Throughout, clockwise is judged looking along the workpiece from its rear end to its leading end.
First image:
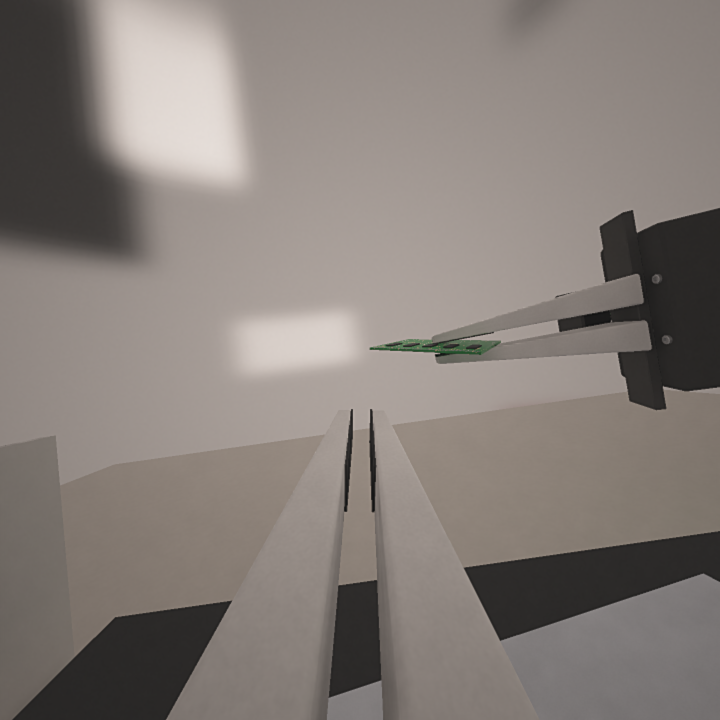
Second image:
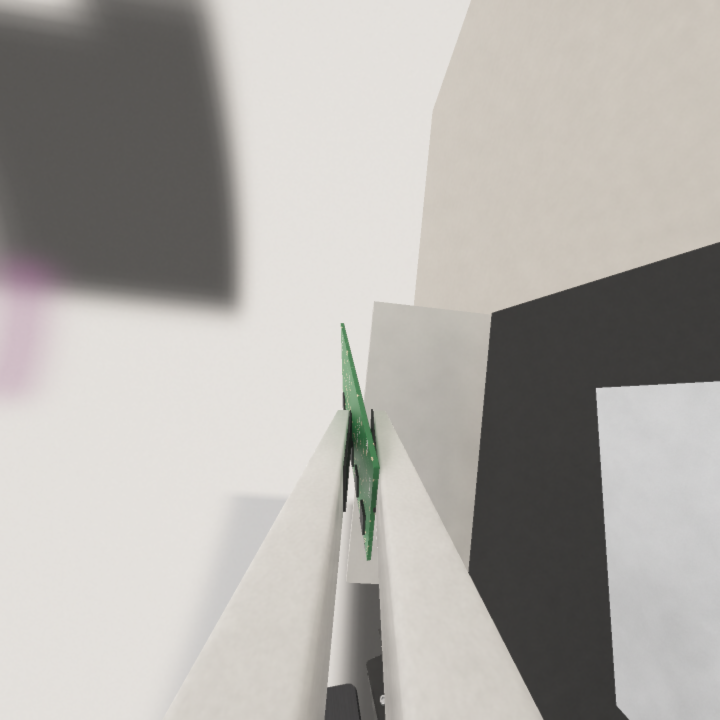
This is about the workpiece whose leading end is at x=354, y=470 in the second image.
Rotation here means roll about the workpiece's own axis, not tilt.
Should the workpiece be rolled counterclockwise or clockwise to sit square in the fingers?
Clockwise
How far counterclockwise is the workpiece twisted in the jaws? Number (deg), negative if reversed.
+11
